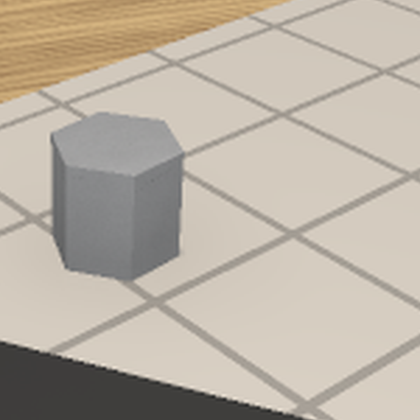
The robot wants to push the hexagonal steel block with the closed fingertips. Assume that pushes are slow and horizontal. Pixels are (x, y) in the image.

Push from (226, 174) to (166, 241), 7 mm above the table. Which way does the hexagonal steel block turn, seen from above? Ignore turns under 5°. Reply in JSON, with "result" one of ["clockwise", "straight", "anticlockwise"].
{"result": "clockwise"}
